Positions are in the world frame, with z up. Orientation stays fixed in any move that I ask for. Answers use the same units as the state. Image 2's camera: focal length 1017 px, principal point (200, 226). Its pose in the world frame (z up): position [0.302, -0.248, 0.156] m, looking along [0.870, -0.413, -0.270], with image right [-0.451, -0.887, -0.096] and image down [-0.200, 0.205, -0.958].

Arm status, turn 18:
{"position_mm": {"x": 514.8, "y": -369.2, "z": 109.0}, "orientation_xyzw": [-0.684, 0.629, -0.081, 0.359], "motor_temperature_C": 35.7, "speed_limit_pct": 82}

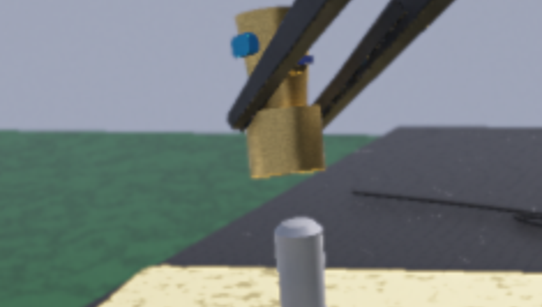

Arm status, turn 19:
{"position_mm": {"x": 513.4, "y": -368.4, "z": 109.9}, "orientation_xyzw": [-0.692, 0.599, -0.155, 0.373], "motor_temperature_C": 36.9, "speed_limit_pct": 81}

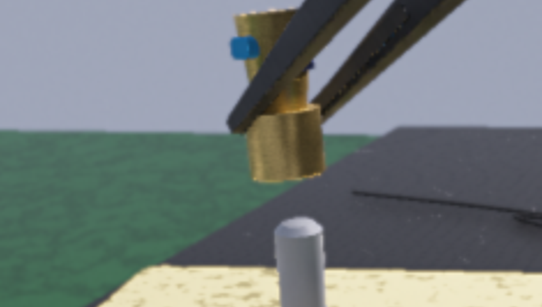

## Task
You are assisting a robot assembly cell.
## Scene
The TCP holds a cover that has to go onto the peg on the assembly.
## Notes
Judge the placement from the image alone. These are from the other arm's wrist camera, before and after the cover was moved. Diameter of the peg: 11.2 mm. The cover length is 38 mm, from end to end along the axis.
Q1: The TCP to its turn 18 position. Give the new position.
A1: {"x": 514.8, "y": -369.2, "z": 109.0}
